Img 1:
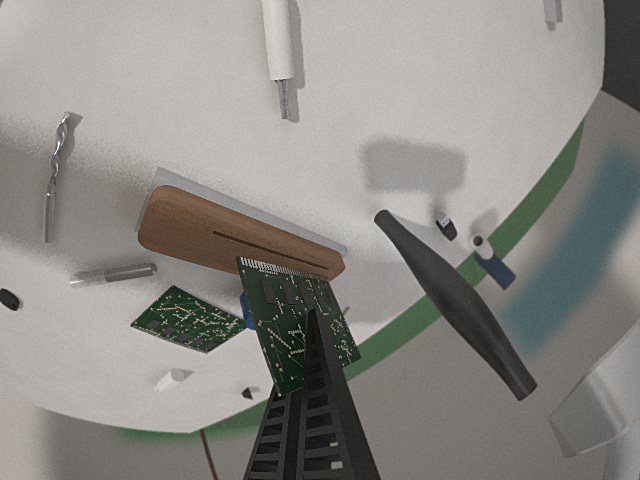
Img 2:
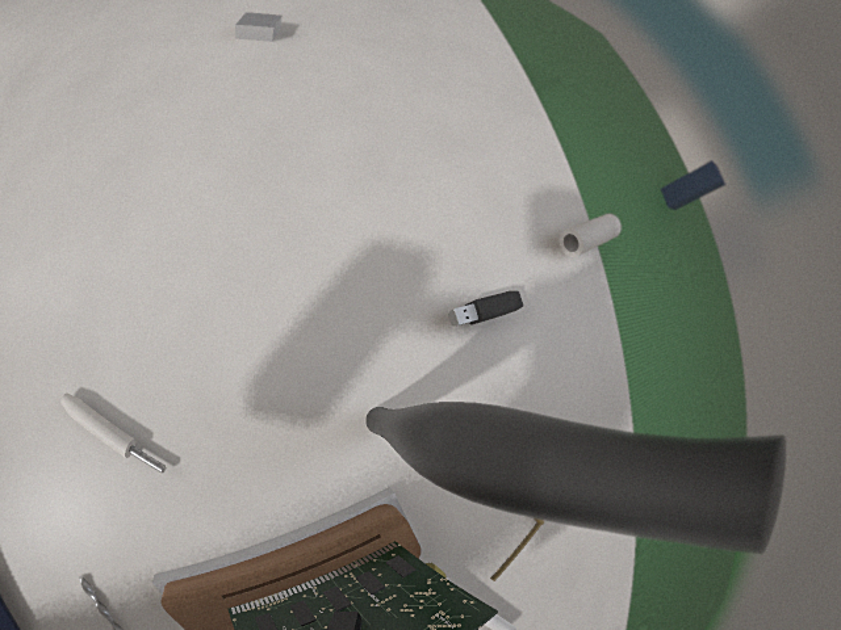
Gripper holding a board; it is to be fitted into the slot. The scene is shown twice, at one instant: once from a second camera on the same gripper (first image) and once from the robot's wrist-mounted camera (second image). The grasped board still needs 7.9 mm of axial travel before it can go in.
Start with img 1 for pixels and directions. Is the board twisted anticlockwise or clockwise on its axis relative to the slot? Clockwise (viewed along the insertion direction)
clockwise
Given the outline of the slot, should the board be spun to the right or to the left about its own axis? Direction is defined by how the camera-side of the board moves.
left
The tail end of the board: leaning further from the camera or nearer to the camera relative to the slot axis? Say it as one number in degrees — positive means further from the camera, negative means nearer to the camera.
11
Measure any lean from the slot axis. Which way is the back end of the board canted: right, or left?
It's canted right.
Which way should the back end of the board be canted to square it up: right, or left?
It should be canted left.
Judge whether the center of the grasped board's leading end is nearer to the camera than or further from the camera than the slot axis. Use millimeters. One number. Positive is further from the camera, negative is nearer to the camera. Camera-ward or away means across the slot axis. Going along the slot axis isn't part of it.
4.4
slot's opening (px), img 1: [279, 254]
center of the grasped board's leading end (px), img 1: [290, 269]
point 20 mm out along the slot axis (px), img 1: [286, 286]
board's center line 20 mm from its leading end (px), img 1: [303, 303]
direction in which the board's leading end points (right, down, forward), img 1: [-0.36, -0.81, 0.46]
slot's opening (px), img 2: [299, 572]
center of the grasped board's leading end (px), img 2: [316, 579]
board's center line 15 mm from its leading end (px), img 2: [332, 602]
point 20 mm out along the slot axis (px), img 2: [308, 604]
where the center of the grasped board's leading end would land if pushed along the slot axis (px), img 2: [312, 567]
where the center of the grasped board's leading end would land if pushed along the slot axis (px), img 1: [287, 257]
